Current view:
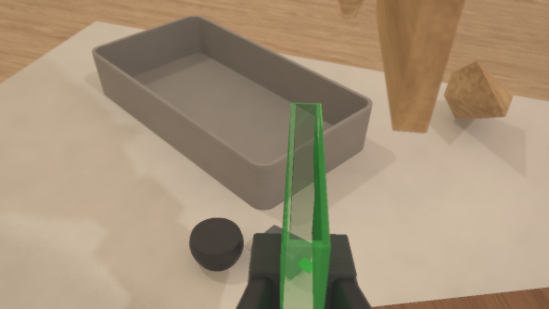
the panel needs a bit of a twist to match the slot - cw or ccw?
ccw
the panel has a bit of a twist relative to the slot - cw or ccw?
cw
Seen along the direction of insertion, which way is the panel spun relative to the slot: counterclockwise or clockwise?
It's spun clockwise.
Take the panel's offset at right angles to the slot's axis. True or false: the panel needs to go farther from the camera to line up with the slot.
True
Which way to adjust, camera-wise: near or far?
Far.
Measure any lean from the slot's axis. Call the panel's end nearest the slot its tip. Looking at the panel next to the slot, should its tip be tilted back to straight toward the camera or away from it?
Its tip should be tilted back toward the camera.
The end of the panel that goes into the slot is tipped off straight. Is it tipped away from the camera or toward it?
away
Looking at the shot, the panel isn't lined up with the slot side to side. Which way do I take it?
Left
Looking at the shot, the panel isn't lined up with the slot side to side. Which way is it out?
Right
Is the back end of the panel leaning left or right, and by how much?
Right, 1.9°
